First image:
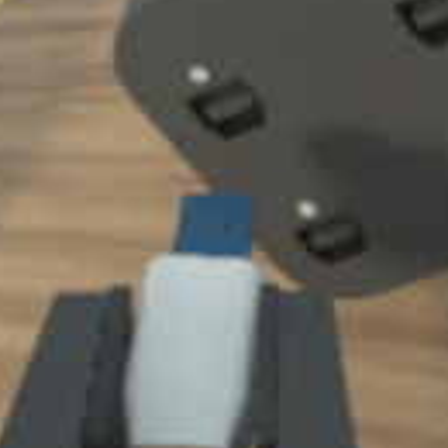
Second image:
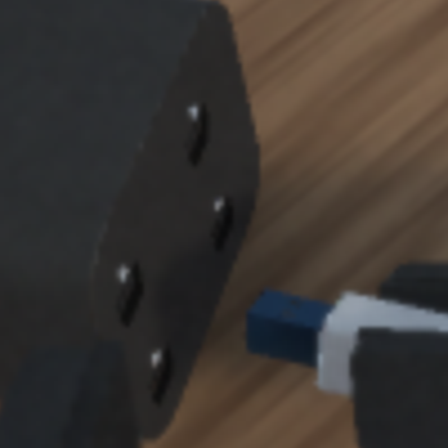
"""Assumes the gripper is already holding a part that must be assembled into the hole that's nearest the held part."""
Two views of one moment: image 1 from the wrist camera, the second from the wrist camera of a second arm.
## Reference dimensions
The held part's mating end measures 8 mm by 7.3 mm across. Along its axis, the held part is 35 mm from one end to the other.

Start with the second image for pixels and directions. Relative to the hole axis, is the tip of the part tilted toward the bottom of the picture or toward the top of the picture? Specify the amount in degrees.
0°

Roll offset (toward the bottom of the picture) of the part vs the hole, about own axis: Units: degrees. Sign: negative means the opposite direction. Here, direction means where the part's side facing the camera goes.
-32

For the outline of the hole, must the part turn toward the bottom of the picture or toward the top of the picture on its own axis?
Down

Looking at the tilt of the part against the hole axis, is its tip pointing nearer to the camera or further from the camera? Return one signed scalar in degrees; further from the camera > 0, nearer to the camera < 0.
-1
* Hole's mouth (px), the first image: x=229, y=110
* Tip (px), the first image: x=219, y=215
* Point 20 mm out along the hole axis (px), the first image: x=211, y=219
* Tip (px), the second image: x=253, y=321
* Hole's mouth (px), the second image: x=130, y=296
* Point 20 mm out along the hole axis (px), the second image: x=254, y=326
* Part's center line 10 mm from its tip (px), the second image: x=317, y=336
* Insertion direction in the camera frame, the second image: [-0.98, -0.19, 0.10]
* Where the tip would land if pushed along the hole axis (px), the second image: x=133, y=292
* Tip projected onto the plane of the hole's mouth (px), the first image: x=236, y=109
